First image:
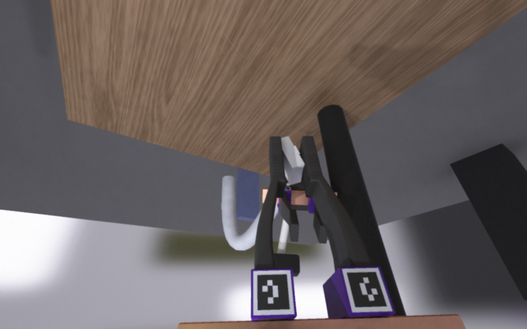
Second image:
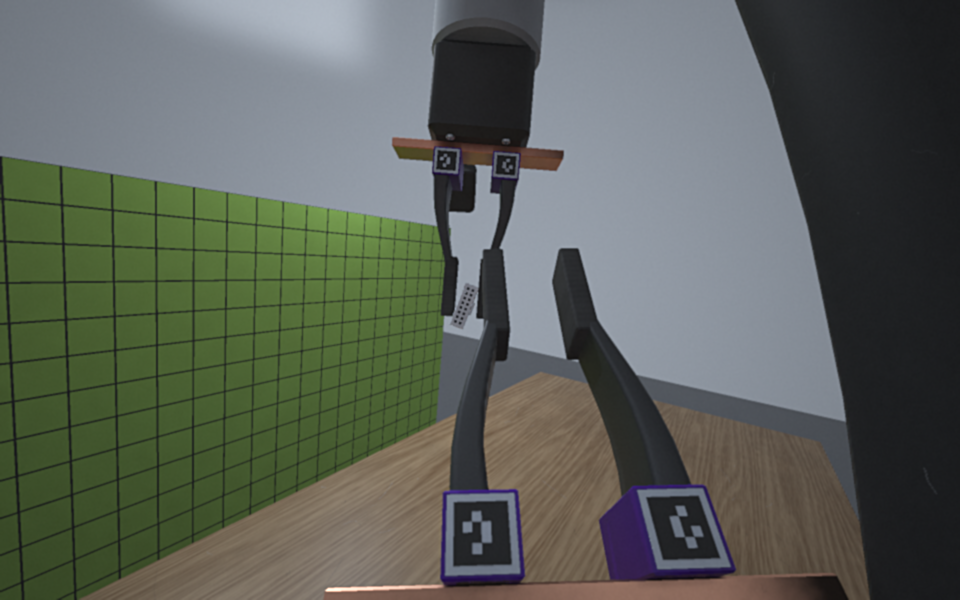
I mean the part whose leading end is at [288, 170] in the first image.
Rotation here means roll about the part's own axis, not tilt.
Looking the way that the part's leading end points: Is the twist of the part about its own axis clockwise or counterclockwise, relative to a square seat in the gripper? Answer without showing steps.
Counterclockwise
